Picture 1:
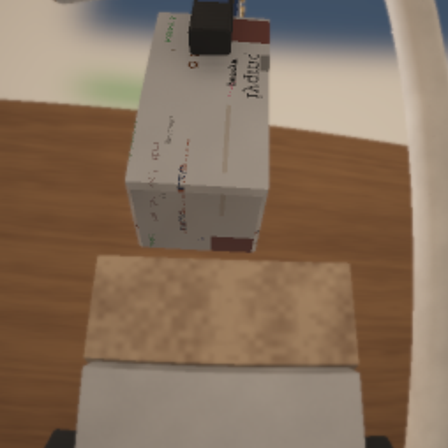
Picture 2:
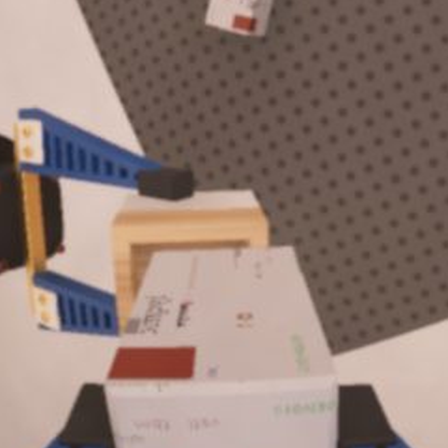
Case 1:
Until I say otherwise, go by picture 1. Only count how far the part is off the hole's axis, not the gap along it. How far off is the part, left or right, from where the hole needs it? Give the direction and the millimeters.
6 mm left

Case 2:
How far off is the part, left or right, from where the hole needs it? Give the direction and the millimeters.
6 mm left

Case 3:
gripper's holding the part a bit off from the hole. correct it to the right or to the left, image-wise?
to the right

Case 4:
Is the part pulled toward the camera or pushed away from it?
pushed

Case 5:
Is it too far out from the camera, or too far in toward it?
Too far out from the camera, 8 mm.

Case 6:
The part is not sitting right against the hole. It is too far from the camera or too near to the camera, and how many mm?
Too far from the camera, by 8 mm.

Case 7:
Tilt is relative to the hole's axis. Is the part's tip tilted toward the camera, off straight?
No.
